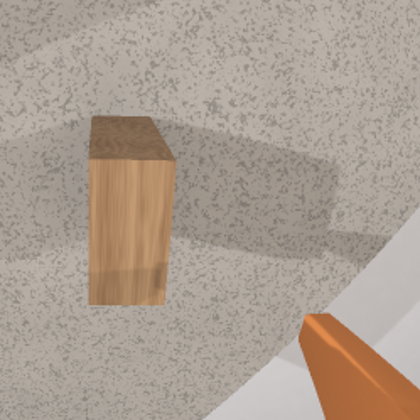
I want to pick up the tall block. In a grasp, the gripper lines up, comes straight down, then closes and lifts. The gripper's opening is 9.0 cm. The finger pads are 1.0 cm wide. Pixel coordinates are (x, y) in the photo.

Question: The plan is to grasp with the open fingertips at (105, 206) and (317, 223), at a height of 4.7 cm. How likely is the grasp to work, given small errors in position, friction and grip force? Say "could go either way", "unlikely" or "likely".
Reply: unlikely
